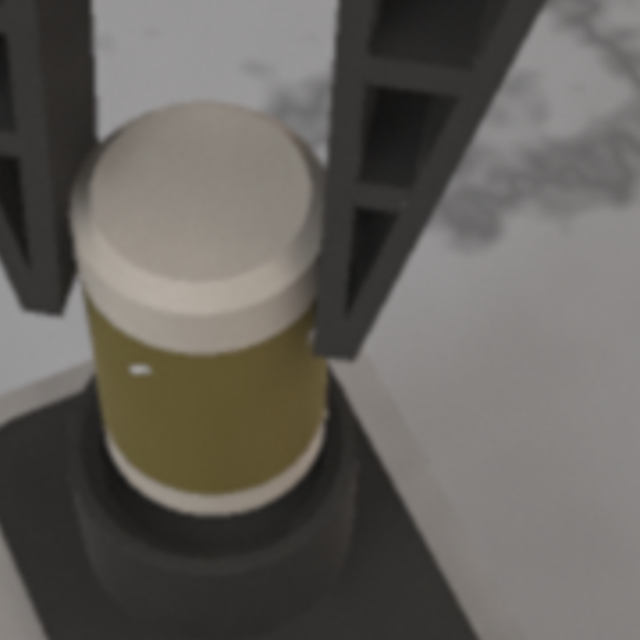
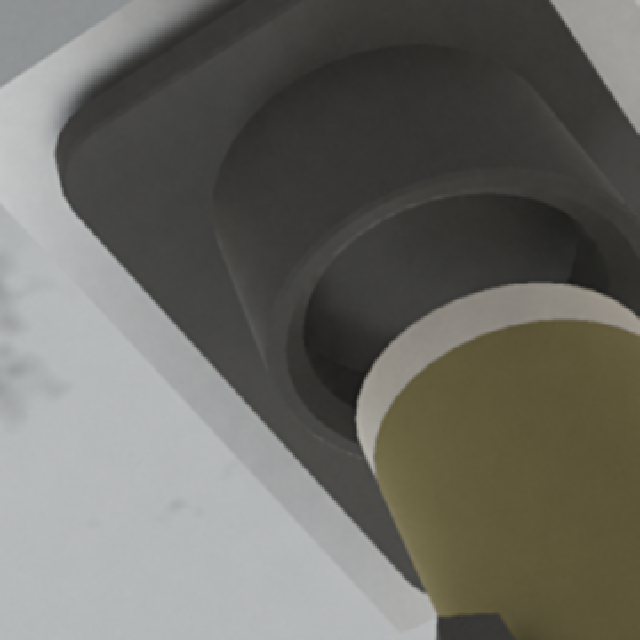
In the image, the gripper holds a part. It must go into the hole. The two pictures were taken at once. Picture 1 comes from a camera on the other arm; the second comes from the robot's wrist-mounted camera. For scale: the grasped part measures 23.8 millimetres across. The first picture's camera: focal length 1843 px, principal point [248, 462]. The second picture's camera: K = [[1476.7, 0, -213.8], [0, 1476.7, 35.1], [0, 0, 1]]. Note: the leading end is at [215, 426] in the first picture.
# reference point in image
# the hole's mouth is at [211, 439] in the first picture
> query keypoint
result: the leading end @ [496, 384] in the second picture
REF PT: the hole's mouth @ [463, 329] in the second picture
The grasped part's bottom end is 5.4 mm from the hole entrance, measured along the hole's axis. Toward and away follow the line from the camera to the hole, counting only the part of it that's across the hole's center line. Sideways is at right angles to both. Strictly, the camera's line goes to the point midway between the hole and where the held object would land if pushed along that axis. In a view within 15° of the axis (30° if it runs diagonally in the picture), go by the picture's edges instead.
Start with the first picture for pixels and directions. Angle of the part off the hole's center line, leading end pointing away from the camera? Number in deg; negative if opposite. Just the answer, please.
-1
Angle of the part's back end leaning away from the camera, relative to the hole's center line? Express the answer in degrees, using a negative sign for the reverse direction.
1
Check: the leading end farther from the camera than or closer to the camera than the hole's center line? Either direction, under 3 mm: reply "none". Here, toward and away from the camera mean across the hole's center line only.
none
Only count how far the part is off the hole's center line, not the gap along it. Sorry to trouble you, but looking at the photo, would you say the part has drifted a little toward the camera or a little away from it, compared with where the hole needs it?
toward
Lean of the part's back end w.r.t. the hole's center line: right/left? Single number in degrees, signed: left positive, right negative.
0
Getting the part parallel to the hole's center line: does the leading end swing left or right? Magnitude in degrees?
0°
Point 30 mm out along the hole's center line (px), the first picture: [200, 295]
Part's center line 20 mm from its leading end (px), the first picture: [209, 326]
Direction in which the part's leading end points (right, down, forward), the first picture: [0.02, 0.48, 0.88]
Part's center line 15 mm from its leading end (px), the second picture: [579, 523]
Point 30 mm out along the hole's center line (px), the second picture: [633, 627]
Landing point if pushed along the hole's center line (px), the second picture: [471, 339]
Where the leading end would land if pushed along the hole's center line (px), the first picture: [217, 449]
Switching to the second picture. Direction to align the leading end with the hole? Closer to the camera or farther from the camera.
Closer
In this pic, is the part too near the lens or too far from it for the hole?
Too far
